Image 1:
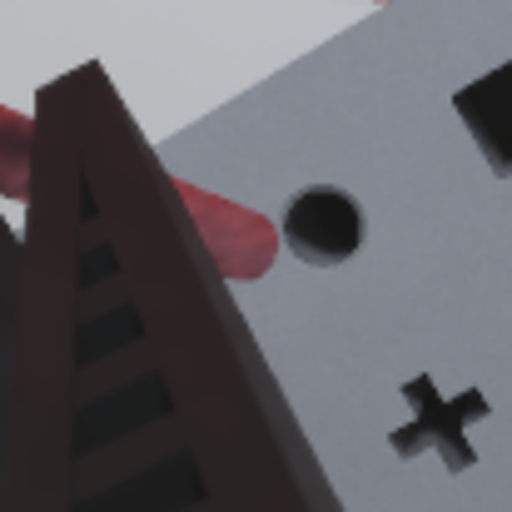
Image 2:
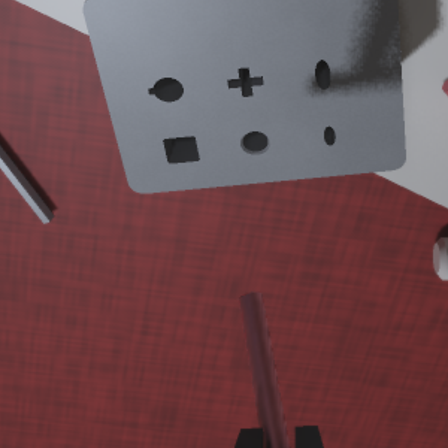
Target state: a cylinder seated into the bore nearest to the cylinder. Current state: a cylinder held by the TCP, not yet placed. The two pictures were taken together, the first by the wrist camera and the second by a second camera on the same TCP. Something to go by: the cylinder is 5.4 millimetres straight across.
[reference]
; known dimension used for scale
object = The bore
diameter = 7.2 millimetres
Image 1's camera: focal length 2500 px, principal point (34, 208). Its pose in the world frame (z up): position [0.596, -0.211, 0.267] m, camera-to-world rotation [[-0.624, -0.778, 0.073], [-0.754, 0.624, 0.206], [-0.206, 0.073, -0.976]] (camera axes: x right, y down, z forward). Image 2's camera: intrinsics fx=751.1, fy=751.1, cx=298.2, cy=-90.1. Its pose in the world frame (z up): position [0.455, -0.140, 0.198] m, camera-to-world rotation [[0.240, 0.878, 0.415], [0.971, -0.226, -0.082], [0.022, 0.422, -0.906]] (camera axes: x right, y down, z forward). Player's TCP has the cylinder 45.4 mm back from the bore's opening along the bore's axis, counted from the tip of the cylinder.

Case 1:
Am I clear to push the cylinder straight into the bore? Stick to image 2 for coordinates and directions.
Not yet. Tilt the cylinder's rear end 13 degrees to the left and 22 degrees toward the viewer, pivoting on its tip. Shift the cylinder 2.7 mm toward the viewer. Then slide it straight in.
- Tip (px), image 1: (247, 247)
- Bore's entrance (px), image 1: (322, 229)
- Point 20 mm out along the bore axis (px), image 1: (299, 248)
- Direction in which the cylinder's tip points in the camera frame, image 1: [0.53, 0.19, 0.83]
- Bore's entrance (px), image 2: (255, 143)
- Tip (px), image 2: (250, 295)
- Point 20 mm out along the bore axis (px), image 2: (253, 198)
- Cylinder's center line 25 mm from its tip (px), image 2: (272, 427)
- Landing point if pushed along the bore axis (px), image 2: (256, 150)
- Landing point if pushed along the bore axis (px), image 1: (308, 203)
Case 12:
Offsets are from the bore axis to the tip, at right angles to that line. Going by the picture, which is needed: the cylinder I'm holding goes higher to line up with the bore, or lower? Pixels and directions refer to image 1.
lower
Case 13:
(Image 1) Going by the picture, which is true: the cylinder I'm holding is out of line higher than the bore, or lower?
higher
